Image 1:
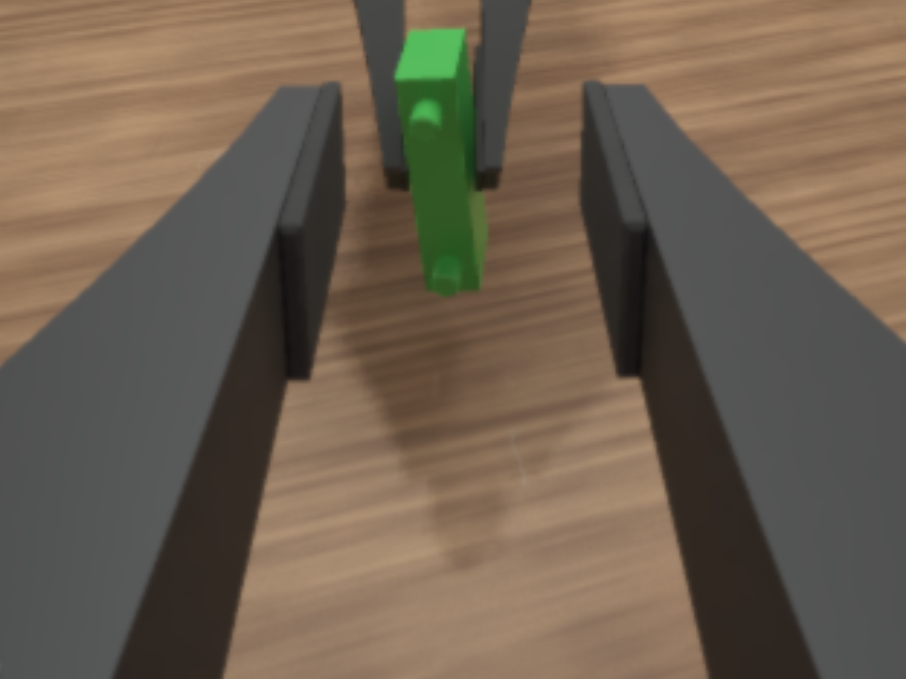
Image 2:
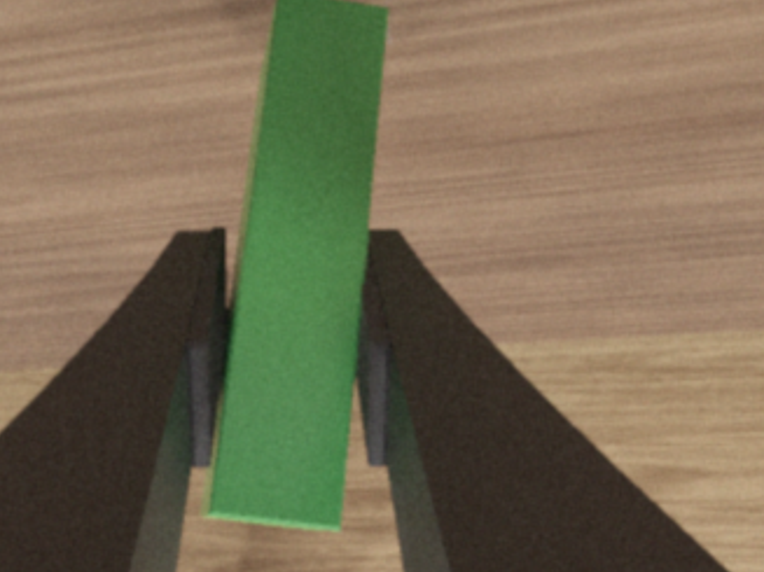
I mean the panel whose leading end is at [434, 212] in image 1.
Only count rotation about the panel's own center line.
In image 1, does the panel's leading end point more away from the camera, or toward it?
Toward
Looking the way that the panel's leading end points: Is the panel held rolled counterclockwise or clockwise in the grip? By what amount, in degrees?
7 degrees clockwise
